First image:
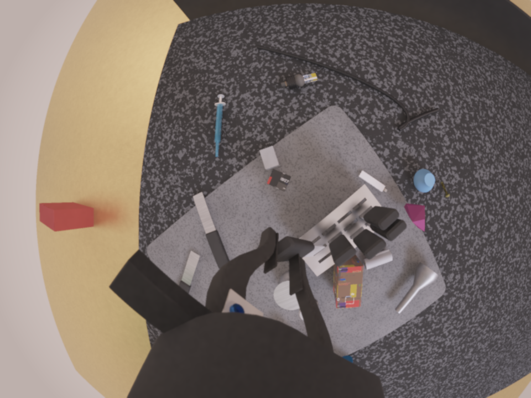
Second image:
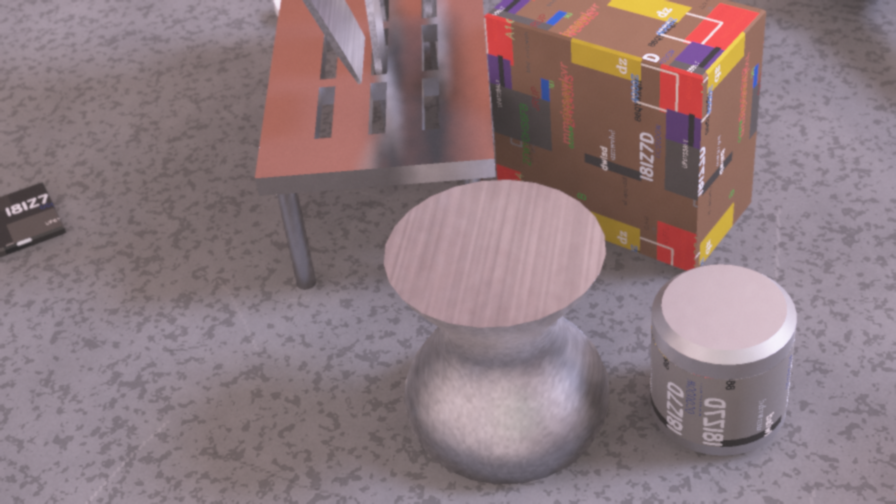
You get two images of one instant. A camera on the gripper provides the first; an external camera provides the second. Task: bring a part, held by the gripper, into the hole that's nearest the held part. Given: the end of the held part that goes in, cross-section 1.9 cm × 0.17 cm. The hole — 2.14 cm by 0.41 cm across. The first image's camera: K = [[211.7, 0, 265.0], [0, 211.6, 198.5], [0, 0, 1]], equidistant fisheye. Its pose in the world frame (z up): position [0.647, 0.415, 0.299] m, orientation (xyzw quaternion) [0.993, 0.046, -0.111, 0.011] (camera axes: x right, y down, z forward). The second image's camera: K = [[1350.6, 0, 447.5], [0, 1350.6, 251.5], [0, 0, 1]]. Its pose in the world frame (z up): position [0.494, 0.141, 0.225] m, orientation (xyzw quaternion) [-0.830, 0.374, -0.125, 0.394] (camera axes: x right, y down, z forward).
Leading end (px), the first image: (318, 251)
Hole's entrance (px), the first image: (319, 249)
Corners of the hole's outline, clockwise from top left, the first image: (311, 253), (325, 243), (327, 245), (313, 256)
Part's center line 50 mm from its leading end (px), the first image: (308, 250)
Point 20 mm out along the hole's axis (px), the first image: (320, 254)
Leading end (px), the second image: (361, 60)
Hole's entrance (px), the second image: (377, 107)
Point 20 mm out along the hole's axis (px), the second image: (367, 36)
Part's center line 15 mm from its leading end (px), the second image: (330, 11)
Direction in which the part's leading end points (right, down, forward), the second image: [0.43, 0.66, 0.62]
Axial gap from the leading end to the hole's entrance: 14 mm
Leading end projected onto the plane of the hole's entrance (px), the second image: (369, 108)
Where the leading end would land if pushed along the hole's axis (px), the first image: (318, 248)
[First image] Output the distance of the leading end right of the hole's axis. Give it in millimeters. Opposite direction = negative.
-1
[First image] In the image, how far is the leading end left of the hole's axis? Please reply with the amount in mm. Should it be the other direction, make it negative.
1
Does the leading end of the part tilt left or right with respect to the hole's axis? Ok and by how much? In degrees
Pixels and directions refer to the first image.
Right, 14 degrees
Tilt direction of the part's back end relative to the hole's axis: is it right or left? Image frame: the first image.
Left
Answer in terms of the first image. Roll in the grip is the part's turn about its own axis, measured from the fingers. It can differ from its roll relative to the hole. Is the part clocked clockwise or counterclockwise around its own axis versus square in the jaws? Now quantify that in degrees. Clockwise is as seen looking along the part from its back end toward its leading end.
Clockwise, 2 degrees
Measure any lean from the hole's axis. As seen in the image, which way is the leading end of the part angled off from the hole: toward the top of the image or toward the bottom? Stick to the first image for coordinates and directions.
bottom
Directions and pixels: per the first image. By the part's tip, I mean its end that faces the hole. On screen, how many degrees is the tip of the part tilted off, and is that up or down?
14°, down
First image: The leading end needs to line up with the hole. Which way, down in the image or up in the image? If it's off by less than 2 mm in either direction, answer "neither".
neither
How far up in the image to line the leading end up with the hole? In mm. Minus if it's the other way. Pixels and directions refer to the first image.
-2
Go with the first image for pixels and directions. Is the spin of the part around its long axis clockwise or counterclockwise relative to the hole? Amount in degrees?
Clockwise, 1 degree
